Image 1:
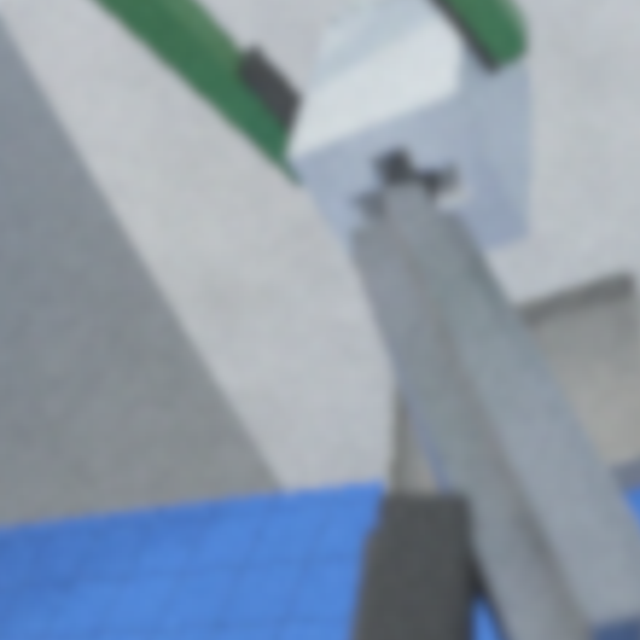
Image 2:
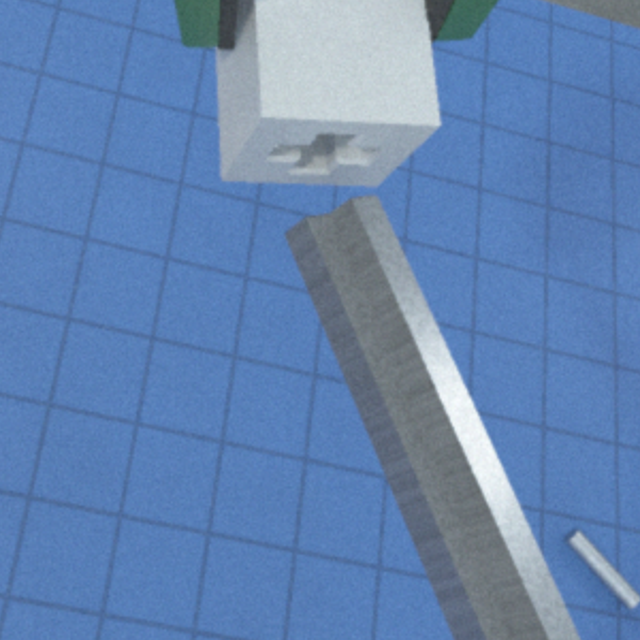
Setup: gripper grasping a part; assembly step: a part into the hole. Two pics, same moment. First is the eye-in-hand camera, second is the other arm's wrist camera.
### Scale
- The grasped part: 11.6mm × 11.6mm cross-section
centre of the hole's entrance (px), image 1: x=410, y=197
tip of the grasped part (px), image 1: x=405, y=235
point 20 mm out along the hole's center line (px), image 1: x=395, y=307
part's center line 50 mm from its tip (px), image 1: x=526, y=490
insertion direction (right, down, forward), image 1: [-0.02, -0.72, 0.70]
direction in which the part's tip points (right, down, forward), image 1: [-0.29, -0.55, 0.78]
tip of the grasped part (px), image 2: x=331, y=218
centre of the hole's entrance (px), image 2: x=324, y=155
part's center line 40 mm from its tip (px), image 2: x=487, y=574
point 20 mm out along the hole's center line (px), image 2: x=337, y=326
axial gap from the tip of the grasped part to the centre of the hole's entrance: 8 mm
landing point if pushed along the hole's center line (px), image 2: x=326, y=154
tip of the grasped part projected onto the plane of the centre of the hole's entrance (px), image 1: x=410, y=195

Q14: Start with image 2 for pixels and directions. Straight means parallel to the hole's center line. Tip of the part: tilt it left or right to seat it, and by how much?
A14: Right by 19°

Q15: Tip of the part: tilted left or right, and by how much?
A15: Left by 19°

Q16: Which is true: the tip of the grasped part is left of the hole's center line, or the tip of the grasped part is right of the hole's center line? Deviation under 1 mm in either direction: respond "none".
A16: none

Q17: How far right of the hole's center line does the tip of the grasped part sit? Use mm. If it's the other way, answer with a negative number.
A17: 0

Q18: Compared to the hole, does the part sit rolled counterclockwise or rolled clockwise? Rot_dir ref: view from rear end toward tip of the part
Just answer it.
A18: clockwise

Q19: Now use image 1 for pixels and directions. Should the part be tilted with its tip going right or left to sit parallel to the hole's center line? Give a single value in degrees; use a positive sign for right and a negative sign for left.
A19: 13

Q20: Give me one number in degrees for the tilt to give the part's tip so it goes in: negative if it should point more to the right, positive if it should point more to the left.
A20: -13°
